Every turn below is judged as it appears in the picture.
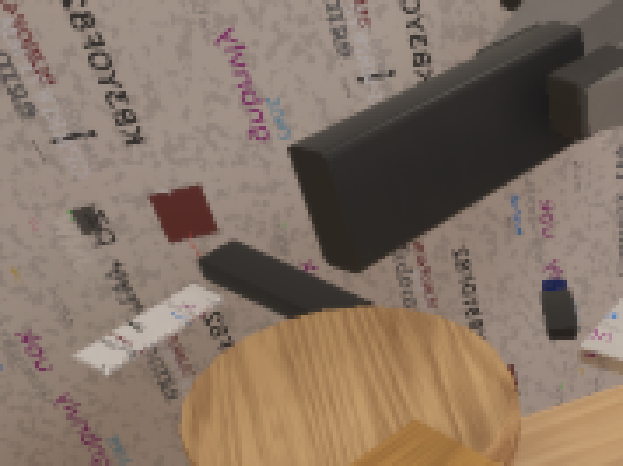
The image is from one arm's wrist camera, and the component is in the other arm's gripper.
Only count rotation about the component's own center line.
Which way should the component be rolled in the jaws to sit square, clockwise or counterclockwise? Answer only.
Clockwise

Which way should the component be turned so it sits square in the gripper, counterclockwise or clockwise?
Clockwise

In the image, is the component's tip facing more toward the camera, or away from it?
Toward
